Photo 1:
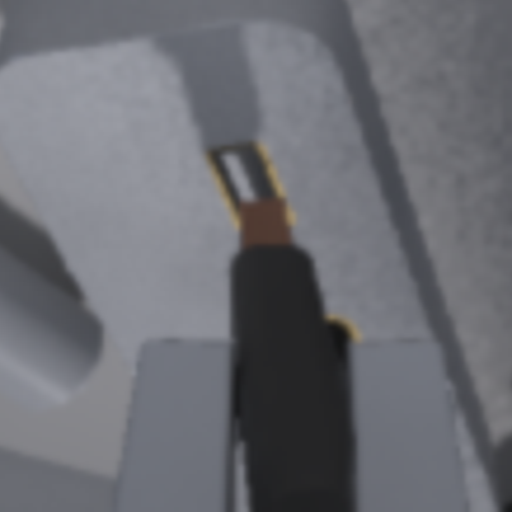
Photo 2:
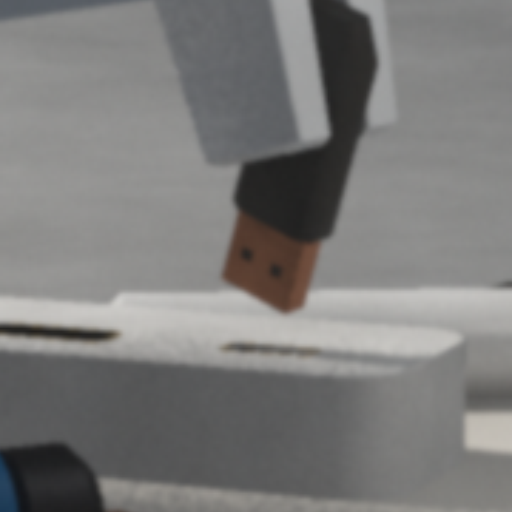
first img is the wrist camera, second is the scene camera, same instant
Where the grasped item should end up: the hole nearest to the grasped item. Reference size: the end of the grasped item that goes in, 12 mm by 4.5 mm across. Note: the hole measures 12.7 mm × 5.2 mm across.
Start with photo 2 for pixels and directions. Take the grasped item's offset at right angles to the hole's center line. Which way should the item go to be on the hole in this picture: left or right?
right
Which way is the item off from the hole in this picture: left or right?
left
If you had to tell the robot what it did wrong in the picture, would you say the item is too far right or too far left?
I'd say it's too far left.
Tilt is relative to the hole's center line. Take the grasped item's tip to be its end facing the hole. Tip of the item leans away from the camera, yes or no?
Yes
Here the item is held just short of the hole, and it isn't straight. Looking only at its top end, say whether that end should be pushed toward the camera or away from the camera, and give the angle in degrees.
Away from the camera, 17°
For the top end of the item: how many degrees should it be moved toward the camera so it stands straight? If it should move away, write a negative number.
-17°
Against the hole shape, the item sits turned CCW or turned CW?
CW
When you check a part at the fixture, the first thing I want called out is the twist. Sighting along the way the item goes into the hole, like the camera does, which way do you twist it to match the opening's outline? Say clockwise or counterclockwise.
counterclockwise
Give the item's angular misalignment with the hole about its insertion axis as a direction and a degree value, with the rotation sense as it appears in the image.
clockwise 15 deg
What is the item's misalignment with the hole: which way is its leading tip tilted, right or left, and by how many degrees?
Left, 13 degrees
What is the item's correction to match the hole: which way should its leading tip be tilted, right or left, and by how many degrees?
Right, 13 degrees
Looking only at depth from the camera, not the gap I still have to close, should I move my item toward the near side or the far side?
Toward the far side.
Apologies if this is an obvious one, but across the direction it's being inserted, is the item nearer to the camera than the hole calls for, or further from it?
nearer
